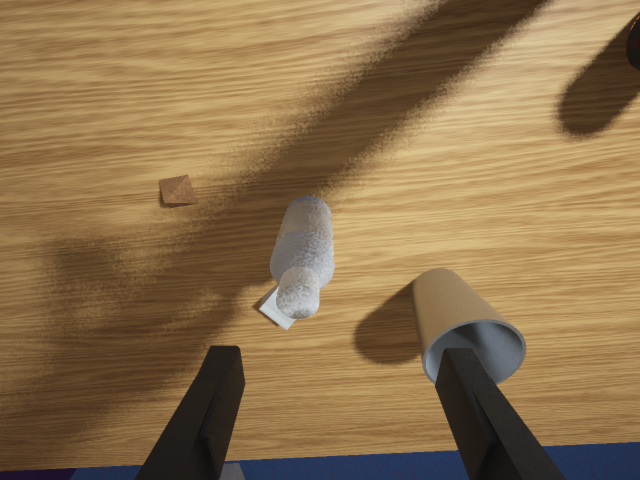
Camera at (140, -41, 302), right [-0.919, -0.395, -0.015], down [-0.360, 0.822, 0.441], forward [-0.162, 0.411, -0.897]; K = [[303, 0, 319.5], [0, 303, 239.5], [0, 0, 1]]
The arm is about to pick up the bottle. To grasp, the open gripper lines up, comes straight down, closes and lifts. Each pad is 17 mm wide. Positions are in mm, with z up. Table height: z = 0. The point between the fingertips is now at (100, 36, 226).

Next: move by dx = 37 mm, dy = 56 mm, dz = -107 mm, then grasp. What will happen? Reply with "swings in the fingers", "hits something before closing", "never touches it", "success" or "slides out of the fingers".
hits something before closing
